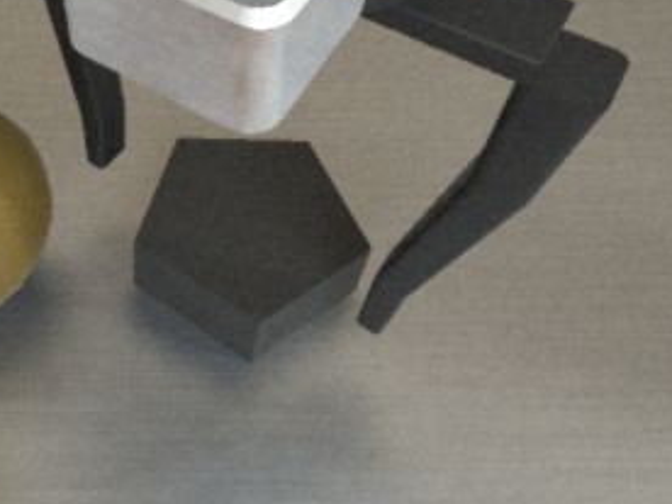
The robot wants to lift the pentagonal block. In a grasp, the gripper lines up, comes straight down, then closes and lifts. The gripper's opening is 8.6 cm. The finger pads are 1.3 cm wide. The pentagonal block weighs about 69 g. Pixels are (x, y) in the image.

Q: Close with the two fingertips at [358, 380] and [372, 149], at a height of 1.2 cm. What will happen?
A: A finger catches its edge, and pushes it aside.
